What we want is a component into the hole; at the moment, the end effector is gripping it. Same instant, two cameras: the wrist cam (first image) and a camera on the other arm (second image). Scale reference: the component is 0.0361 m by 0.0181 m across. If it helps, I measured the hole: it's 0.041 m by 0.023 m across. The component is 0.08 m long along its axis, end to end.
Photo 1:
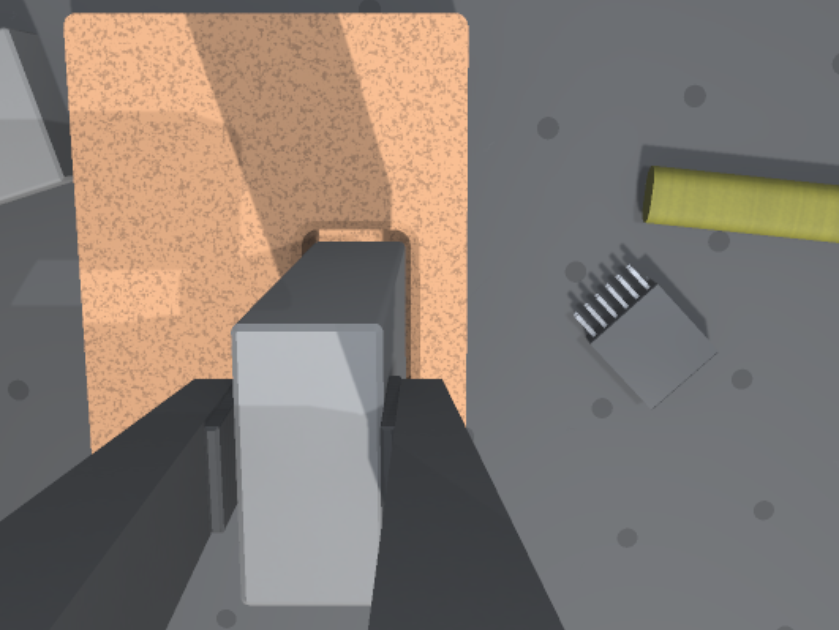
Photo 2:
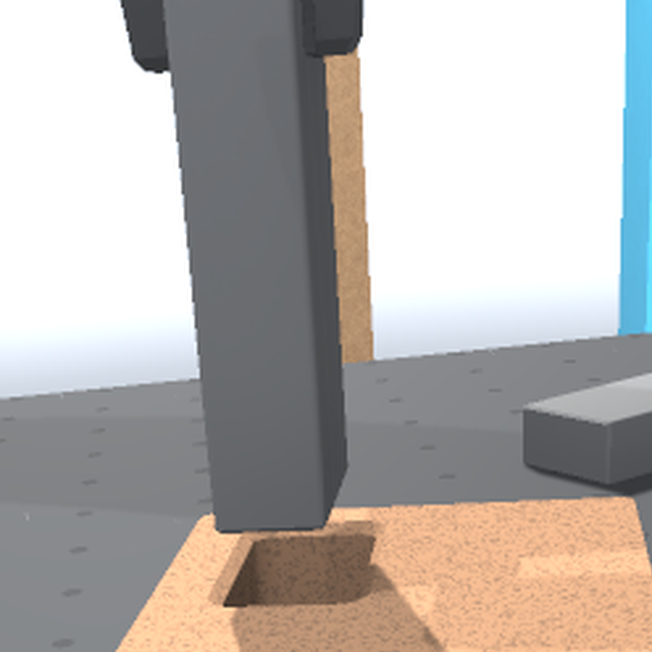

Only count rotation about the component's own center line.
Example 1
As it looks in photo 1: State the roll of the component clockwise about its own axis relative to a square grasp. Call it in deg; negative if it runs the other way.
0
